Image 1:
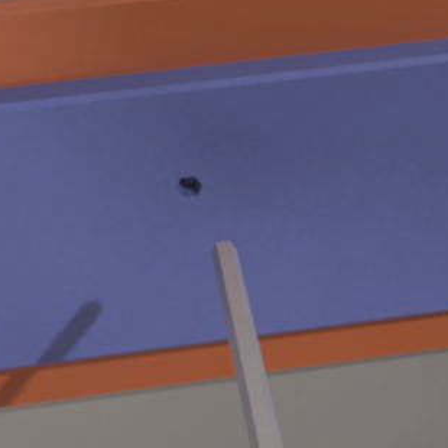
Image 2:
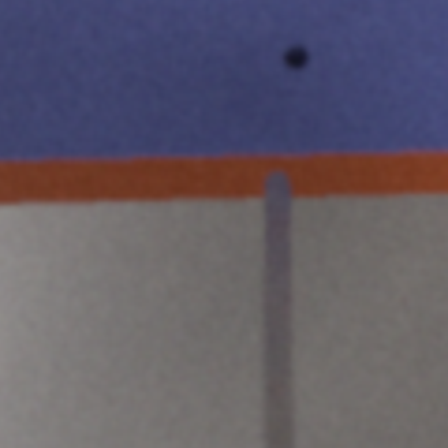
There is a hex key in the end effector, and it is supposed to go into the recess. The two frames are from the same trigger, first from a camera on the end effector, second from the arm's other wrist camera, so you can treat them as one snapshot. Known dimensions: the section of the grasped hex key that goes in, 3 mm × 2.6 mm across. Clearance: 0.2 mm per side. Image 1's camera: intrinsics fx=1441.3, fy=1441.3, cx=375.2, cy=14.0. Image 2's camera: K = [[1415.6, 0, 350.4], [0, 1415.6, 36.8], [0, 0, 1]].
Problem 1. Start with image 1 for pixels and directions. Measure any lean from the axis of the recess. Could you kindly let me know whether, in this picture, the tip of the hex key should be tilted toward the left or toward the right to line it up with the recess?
The tip should be tilted toward the right.
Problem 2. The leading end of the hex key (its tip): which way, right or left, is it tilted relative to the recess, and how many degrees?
Left, 3.3°
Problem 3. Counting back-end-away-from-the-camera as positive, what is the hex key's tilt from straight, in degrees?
-4.4 degrees
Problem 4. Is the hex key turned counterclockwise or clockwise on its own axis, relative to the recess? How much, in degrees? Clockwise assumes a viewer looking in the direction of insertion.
0.3° counterclockwise
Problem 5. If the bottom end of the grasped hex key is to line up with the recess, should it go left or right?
Left
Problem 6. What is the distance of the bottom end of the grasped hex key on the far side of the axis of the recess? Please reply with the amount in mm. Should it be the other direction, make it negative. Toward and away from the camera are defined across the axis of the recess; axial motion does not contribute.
-4.6
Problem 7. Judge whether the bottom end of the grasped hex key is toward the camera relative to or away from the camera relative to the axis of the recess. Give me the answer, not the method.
Toward
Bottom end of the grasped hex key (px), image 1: [223, 250]
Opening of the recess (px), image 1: [188, 187]
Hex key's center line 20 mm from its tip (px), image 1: [242, 337]
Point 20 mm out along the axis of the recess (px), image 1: [193, 268]
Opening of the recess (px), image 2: [297, 58]
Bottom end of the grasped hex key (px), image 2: [277, 180]
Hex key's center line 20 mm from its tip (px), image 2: [277, 289]
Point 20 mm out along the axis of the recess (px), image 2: [309, 132]
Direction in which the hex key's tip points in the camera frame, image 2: [-0.05, -0.51, 0.86]
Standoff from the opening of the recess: 23.7 mm
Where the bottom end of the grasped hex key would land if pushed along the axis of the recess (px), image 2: [266, 87]
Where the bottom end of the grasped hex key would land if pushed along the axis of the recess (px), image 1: [214, 156]
